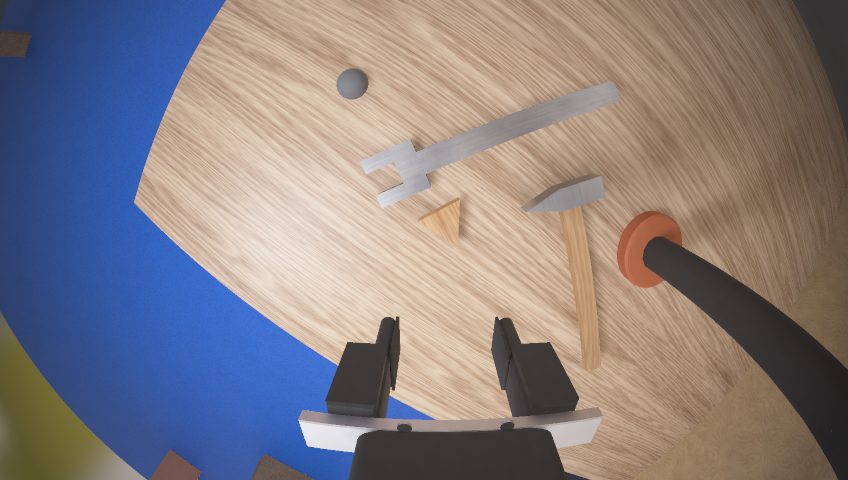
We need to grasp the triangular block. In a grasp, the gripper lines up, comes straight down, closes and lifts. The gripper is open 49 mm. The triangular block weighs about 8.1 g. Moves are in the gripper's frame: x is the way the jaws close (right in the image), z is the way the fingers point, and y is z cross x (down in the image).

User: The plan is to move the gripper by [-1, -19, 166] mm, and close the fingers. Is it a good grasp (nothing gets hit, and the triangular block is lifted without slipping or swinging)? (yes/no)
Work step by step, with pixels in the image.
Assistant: Open fingertips: [413, 221] and [463, 221]
Their height above the table: 7 mm
Way in: clear.
The fingers overlap it by 8 mm from their tips.
Width at the pads: 38 mm
Once gripped, the pads press on it head-on.
Weight: about 8.1 g
Center of mass: [444, 220], 4 mm horizontally from the middle of where it's gripped
The pads can hold that.
Answer: yes

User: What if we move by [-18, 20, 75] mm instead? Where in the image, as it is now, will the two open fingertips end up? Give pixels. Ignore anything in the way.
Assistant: [385, 300] and [450, 301]

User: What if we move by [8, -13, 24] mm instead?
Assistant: [416, 291] and [501, 291]

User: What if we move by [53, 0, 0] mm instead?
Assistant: [500, 333] and [582, 329]

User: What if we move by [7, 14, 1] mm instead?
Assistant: [414, 354] and [503, 353]
